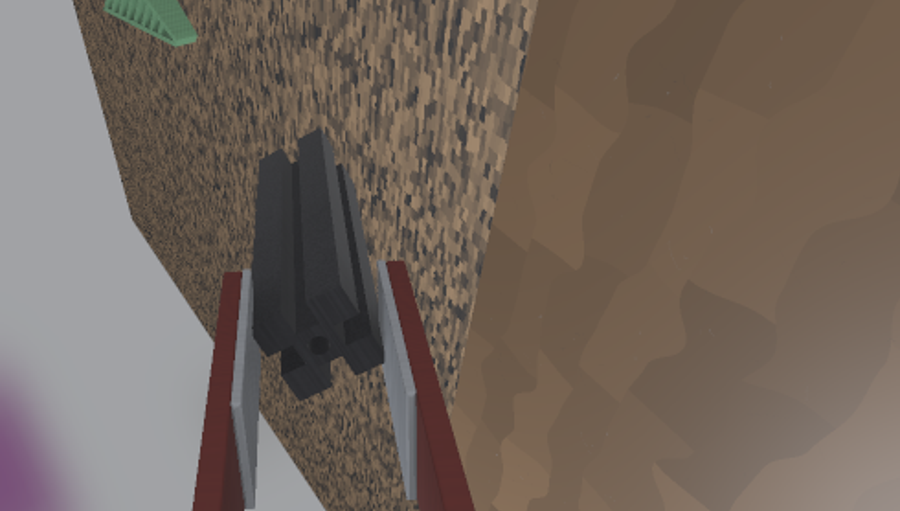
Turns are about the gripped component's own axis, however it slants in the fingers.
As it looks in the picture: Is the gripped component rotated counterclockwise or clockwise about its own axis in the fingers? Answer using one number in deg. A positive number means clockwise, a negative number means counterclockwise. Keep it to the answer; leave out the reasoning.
-26
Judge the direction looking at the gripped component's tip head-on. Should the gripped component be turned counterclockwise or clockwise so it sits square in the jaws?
Counterclockwise
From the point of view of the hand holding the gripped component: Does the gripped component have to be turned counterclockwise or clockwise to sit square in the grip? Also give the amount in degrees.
26° clockwise
